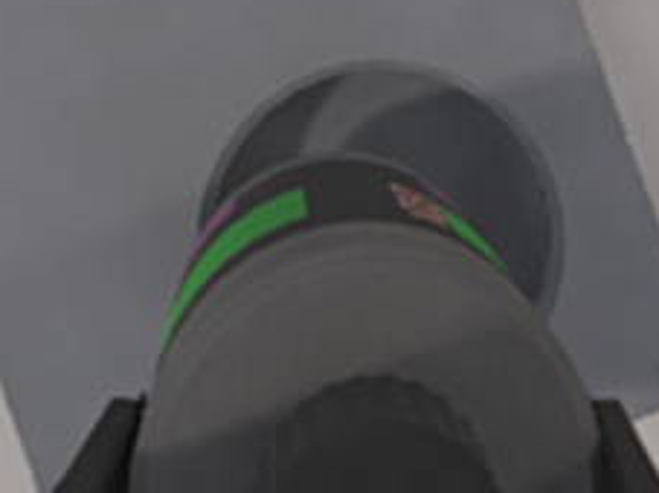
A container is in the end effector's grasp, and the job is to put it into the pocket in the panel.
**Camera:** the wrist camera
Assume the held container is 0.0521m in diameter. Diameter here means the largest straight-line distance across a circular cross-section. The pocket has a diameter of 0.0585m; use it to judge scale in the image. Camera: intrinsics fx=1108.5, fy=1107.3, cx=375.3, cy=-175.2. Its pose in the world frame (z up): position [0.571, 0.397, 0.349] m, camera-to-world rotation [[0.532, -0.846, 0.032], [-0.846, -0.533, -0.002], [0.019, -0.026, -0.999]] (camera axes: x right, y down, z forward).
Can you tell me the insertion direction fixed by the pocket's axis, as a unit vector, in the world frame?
[0.00, 0.00, -1.00]

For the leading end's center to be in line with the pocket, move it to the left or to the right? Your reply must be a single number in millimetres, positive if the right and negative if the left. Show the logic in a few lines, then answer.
Leading end at [335, 310], pocket at [381, 244]
Gap along the axis ≈ 3.1 mm
Pushed straight in, it lands at [335, 302]
Its miss has a component of 46.0 px to the left
Scale that way ≈ 5.93 px/mm
Offset = 46.0 / 5.93 = 7.8 mm
Answer: 7.8

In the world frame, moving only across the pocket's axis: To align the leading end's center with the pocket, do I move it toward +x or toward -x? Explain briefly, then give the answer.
Move to the right ≈ 7.7 mm, along [0.54, -0.84, 0.00]
Move further from the camera ≈ -9.6 mm, along [-0.84, -0.54, 0.00]
x: 7.7 × 0.54 + -9.6 × -0.84 = 12.2 mm
Answer: +x

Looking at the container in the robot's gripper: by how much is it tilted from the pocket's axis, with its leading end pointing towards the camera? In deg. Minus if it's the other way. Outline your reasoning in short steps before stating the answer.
Leading end at [335, 310]
50 mm back along its center line: [360, 438]
If it were straight, that would be at [328, 481]
The difference has a component of 40.4 px nearer to the camera
At about 8.39 px/mm, that's 40.4 / 8.39 = 4.8 mm
Its rear end leans asin(4.8 / 50) = 6° that way, so its leading end points further from the camera
Answer: -6

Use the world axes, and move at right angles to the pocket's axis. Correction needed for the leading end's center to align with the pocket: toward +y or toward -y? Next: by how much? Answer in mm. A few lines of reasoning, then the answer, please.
Move to the right ≈ 7.7 mm, along [0.54, -0.84, 0.00]
Move further from the camera ≈ -9.6 mm, along [-0.84, -0.54, 0.00]
y: 7.7 × -0.84 + -9.6 × -0.54 = -1.3 mm
Answer: 1.3 mm -y

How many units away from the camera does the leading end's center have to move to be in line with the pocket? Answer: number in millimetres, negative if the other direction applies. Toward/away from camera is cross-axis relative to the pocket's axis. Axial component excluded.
-9.6

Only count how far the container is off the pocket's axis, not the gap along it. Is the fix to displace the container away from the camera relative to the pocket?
No

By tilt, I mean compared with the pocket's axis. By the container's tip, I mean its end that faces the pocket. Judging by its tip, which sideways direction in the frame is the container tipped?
Left

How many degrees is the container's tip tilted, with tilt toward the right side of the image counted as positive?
-5°
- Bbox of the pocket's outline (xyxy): [208, 71, 553, 419]
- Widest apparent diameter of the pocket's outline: 349 px
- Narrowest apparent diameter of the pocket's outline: 342 px
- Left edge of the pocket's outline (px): [208, 247]
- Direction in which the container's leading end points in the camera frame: [-0.10, 0.12, 0.99]
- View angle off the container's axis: 17°
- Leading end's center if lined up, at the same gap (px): [381, 251]
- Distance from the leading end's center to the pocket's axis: 12.3 mm
